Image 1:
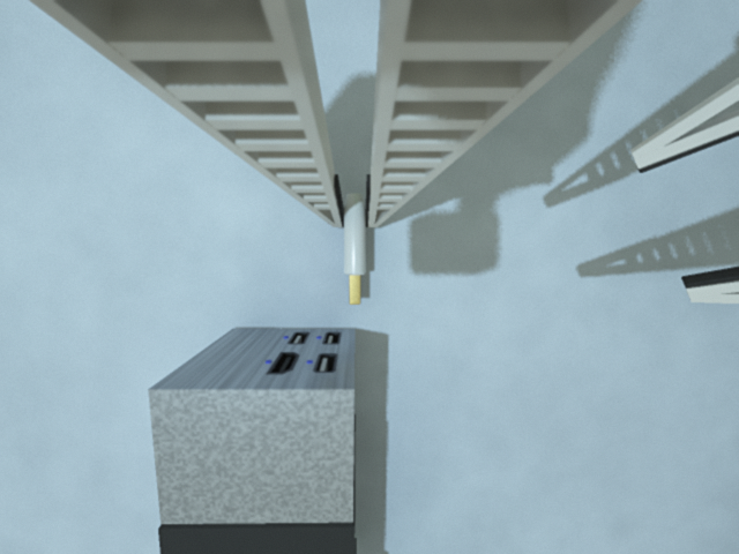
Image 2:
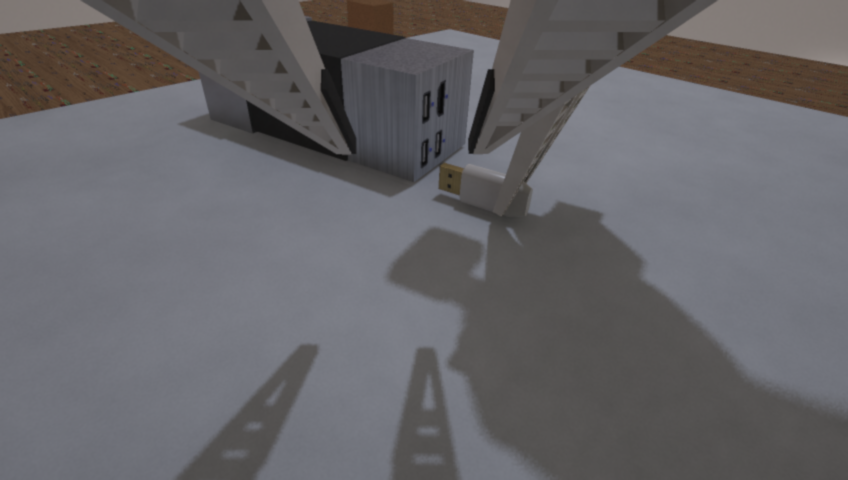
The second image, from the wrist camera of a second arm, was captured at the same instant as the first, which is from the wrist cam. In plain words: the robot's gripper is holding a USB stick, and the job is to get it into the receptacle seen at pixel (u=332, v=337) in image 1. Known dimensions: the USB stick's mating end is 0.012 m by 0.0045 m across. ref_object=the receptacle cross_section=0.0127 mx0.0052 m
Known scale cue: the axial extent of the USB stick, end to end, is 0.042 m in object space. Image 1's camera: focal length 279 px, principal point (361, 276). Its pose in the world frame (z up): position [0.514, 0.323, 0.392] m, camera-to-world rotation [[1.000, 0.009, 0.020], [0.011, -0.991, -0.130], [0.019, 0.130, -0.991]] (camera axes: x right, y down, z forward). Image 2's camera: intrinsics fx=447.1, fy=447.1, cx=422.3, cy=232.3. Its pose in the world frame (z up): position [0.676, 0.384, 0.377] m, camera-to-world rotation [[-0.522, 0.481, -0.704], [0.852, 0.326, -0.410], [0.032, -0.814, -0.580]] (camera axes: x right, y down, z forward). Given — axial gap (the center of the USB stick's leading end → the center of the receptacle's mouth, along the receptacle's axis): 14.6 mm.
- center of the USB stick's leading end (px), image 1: (355, 301)
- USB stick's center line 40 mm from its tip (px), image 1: (354, 202)
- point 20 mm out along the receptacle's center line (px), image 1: (332, 289)
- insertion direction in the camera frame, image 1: [-0.01, 0.99, 0.13]
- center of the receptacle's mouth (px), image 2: (424, 153)
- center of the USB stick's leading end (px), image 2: (441, 175)
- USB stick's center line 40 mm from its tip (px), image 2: (523, 200)
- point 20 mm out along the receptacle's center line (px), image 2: (461, 164)
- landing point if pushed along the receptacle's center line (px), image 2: (414, 167)
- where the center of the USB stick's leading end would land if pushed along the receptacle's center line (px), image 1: (354, 335)
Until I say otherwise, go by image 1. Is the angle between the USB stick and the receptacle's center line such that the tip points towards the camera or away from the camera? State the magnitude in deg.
0°
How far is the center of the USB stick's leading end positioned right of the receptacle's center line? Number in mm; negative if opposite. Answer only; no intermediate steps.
9
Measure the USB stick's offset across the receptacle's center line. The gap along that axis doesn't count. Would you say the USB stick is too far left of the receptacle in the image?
No
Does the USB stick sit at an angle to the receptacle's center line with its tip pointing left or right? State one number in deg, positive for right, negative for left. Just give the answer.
1
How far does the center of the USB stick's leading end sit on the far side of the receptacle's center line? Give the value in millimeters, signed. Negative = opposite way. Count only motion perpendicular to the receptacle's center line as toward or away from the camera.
3
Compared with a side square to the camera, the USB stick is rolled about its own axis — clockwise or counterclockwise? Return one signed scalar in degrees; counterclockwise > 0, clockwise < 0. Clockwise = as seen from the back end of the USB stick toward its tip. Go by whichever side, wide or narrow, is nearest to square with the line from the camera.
-1
